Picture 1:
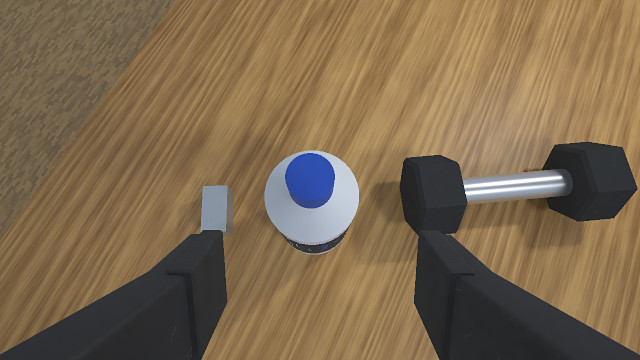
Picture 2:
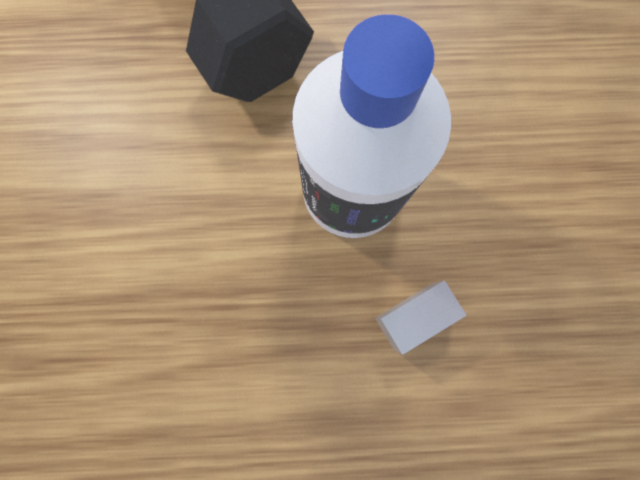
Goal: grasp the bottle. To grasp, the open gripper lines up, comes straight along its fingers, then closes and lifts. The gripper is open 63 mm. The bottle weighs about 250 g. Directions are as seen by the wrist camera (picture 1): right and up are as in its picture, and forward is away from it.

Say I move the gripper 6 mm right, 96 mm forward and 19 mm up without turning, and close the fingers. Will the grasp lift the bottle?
Yes
